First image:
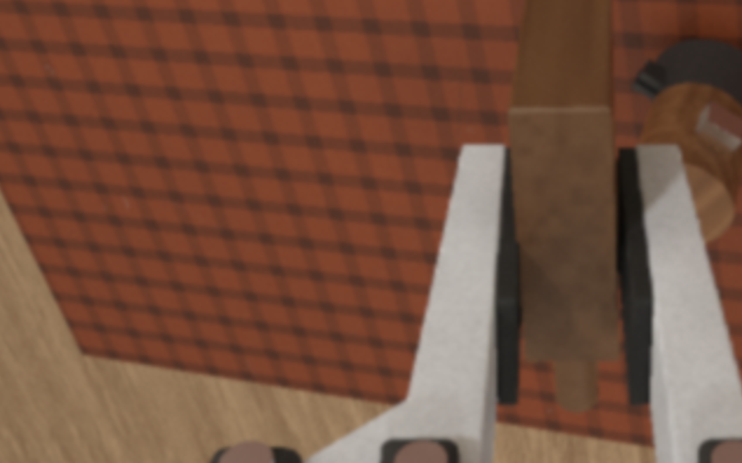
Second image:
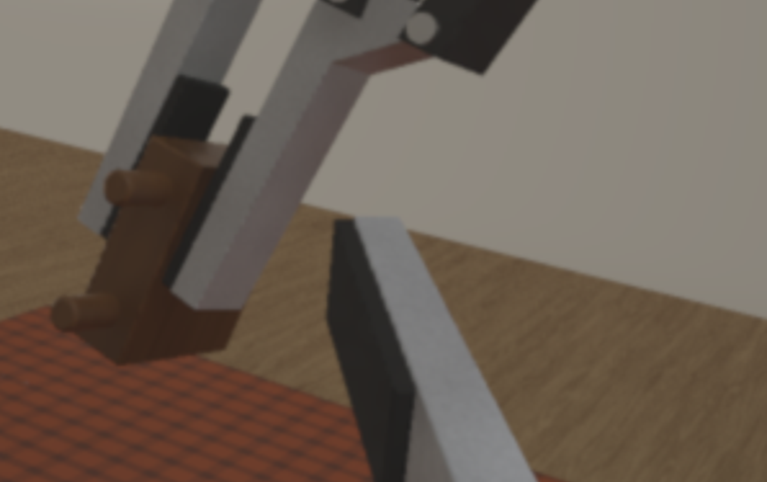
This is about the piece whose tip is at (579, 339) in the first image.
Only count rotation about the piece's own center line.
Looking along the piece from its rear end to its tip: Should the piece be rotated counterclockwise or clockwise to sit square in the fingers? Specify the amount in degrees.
Counterclockwise, 2°

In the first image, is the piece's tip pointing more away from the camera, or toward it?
Away
